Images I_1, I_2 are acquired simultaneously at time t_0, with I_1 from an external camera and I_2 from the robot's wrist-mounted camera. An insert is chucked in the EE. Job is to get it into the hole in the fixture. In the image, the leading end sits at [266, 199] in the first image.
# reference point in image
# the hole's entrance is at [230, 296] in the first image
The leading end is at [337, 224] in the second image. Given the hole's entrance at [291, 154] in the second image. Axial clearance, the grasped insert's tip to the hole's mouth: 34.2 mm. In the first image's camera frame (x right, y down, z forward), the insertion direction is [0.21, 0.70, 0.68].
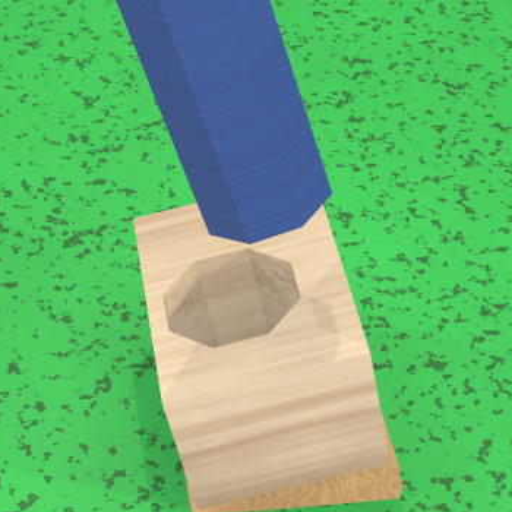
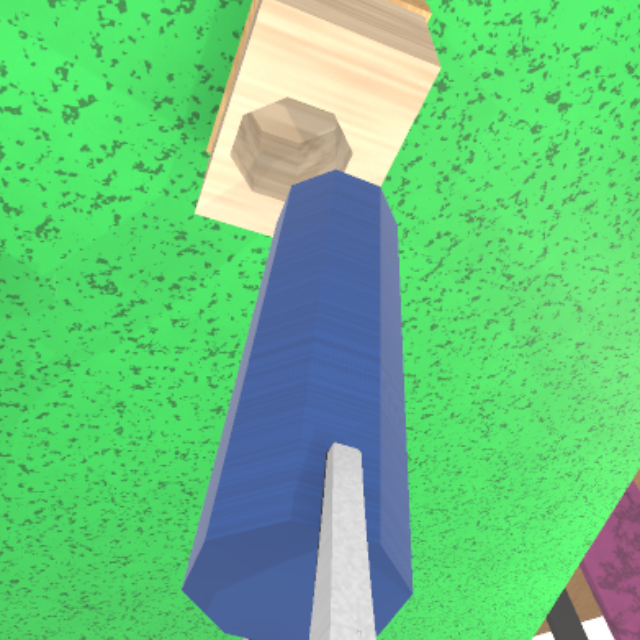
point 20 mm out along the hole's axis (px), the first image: [217, 248]
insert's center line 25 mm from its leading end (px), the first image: [242, 131]
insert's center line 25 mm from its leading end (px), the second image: [332, 265]
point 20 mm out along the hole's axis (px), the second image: [289, 183]
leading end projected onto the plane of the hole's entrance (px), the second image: [336, 170]
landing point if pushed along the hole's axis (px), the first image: [286, 284]
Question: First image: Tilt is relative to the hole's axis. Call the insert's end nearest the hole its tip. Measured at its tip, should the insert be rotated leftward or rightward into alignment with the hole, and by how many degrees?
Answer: Leftward, 6°
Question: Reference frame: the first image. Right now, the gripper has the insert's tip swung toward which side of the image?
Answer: Right
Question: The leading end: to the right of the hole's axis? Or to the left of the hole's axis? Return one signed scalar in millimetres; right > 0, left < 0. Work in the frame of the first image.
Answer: 18
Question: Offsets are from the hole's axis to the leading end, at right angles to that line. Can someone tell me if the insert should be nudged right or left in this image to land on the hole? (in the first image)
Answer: It should be nudged left.
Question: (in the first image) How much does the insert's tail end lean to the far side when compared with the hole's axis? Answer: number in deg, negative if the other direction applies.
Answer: 4
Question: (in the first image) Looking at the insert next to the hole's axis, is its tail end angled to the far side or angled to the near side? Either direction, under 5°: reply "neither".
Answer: neither
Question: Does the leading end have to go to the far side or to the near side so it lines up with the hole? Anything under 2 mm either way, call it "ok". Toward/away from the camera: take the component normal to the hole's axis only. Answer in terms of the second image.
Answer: near side
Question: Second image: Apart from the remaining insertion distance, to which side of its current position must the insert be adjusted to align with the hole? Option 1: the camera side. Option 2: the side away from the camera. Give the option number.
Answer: 1
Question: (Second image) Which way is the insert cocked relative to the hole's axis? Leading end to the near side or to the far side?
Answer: far side
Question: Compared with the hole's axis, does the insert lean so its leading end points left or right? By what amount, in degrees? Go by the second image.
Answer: 4° right
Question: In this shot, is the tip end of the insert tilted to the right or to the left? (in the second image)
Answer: It's tilted to the right.
